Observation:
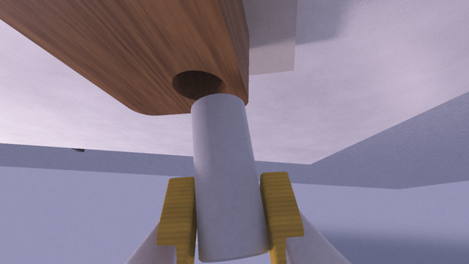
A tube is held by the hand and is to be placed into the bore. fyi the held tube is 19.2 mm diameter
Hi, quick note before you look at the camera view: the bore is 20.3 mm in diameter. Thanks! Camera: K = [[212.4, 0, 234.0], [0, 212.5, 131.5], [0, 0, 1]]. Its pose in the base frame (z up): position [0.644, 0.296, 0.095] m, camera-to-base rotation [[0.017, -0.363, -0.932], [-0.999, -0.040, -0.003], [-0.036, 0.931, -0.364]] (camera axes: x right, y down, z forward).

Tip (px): (218, 109)
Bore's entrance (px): (199, 87)
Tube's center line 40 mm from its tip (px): (232, 231)
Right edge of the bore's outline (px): (226, 90)
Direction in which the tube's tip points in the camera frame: [-0.13, -0.90, 0.43]
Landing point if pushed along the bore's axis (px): (219, 88)
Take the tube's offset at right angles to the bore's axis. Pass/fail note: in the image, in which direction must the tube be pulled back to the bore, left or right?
Left
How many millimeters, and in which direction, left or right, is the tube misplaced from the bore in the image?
7.4 mm, right
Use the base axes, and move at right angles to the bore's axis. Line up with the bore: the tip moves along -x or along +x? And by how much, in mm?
-x, 0.1 mm
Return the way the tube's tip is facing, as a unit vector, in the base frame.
[-0.07, 0.17, -0.98]
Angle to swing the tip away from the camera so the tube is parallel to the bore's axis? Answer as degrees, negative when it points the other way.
-6
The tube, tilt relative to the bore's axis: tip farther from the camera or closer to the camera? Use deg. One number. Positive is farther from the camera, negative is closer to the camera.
6
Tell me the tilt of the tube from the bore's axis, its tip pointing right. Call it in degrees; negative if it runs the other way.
-9
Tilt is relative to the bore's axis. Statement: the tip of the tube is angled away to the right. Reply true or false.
false
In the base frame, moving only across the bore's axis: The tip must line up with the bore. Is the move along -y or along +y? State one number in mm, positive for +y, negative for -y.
7.5
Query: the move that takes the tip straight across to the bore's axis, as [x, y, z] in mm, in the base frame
[-0.1, 7.5, 0.0]
